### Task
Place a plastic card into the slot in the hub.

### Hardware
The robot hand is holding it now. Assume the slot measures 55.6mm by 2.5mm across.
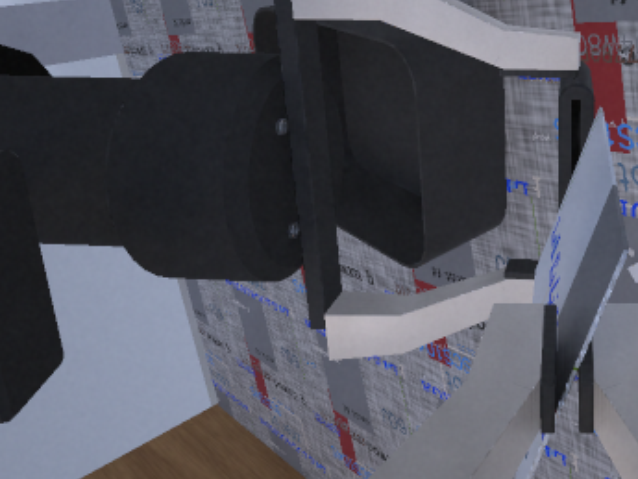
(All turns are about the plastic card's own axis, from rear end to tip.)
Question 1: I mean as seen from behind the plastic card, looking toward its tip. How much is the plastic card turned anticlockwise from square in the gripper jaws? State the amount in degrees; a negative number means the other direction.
-20
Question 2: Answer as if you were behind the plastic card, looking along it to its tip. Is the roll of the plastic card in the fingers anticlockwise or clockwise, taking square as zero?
clockwise
